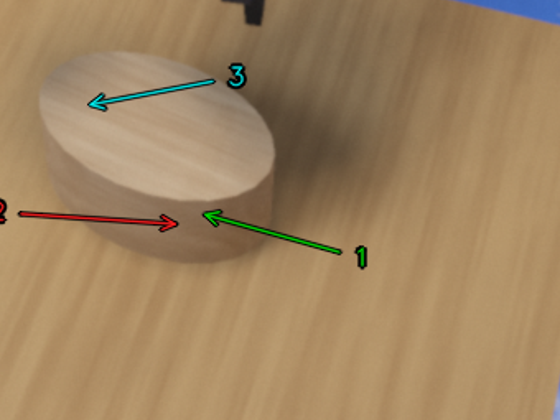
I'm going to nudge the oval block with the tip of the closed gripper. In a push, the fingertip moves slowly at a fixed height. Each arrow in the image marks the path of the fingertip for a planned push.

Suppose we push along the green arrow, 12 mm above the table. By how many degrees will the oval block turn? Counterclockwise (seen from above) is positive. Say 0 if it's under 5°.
-6
